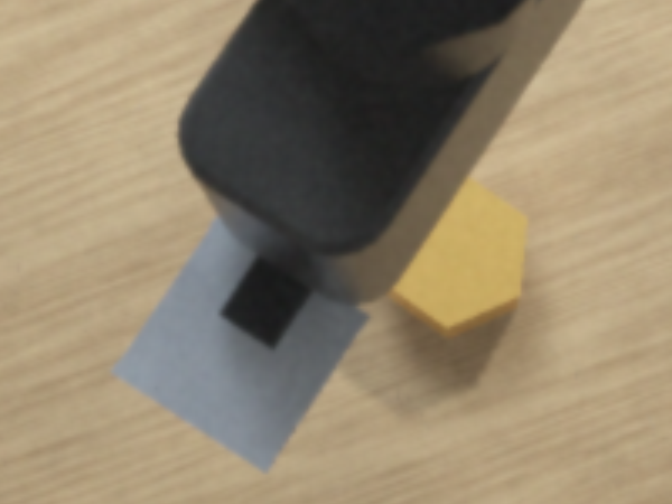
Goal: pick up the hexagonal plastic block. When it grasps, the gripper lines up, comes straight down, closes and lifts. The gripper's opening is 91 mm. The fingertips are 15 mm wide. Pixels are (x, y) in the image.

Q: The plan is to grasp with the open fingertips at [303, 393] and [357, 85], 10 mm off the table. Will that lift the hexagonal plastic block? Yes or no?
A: No
